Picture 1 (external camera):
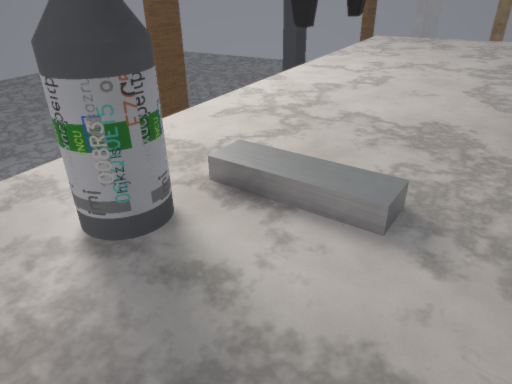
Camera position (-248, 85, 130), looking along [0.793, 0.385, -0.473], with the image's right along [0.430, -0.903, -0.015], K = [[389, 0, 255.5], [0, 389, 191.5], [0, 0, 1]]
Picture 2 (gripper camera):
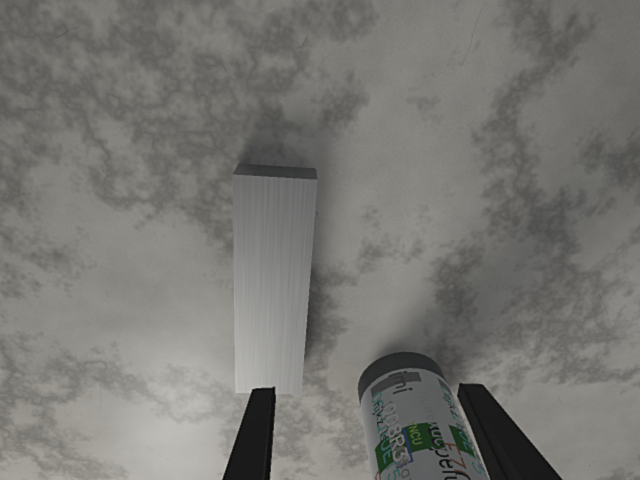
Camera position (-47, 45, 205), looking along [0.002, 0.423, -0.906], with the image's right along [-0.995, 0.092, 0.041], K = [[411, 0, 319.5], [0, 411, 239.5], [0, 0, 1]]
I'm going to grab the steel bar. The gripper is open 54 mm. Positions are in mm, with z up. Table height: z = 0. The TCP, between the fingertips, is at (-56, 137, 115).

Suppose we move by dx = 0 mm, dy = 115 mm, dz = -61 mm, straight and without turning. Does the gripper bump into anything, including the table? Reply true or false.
true
